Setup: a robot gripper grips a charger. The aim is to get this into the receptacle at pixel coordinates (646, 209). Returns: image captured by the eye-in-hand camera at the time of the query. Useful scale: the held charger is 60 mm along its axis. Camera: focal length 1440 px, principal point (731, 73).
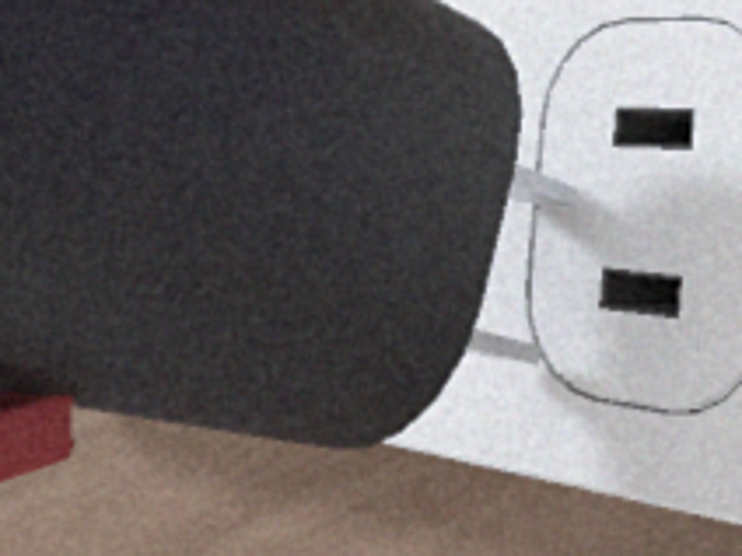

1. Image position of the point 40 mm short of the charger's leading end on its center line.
(79, 126)
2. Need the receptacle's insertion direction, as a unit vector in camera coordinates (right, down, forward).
[0.59, 0.13, 0.80]
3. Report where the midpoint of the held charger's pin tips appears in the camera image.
(533, 273)
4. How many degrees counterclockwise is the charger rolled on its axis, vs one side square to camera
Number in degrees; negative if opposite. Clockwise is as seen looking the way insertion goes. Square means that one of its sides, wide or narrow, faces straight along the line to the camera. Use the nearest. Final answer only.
8.2
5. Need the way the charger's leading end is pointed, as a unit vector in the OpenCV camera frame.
[0.57, 0.32, 0.76]
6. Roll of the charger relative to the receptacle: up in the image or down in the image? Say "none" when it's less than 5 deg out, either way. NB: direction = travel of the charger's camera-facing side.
none
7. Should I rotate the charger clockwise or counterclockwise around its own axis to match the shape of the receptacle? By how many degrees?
0.0 deg
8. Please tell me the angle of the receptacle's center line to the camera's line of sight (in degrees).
39.5 deg
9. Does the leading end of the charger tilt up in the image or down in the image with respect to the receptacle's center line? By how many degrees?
Down, 11.6 deg
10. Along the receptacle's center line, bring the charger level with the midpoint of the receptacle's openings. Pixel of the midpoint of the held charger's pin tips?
(546, 273)
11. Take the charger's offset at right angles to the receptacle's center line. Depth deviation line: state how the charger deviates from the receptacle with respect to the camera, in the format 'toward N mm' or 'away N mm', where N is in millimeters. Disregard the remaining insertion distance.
away 10.1 mm
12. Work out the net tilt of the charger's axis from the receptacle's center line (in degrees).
11.6 deg
